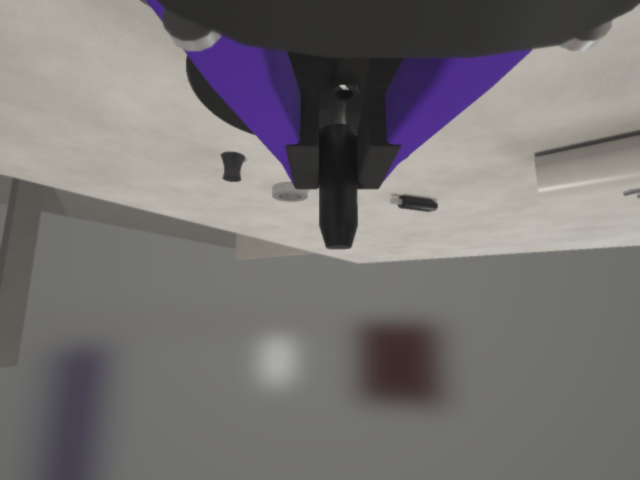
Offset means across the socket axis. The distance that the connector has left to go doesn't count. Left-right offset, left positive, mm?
2.5 mm

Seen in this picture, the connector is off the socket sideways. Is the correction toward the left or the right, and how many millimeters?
Toward the right, 2.5 mm

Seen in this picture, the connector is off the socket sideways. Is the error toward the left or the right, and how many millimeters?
Toward the left, 2.5 mm
